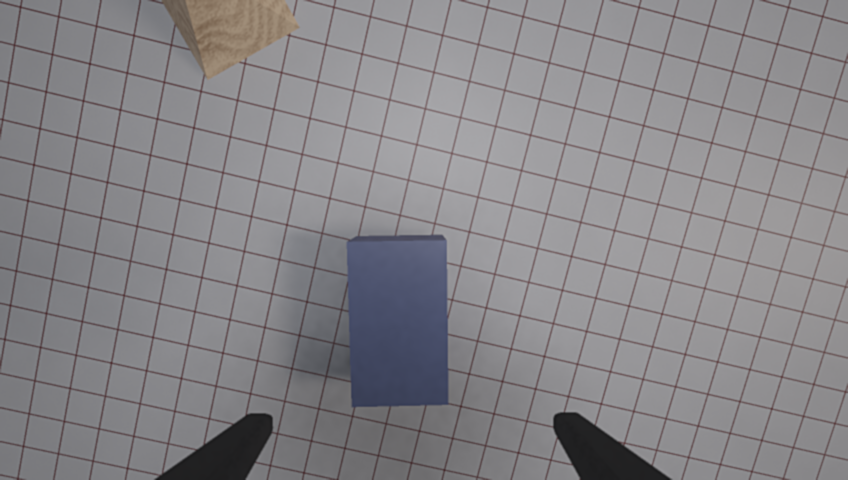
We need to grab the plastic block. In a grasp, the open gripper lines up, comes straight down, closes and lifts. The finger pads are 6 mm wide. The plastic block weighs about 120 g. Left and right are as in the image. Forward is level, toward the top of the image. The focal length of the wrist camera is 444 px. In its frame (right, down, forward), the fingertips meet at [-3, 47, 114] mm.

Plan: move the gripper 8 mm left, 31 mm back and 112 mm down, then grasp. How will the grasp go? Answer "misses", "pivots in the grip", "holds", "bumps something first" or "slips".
holds

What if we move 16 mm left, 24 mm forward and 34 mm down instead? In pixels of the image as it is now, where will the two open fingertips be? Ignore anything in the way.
[254, 302] and [473, 302]

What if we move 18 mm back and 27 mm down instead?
[301, 433] and [525, 432]

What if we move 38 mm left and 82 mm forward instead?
[101, 96] and [404, 99]

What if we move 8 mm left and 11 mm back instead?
[242, 463] and [520, 461]

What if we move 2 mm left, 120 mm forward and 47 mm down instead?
[301, 11] and [514, 14]

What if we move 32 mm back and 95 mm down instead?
[338, 387] and [489, 386]

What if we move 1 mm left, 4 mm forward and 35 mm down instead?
[302, 360] and [516, 359]

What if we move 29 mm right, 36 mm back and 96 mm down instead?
[399, 395] and [548, 395]
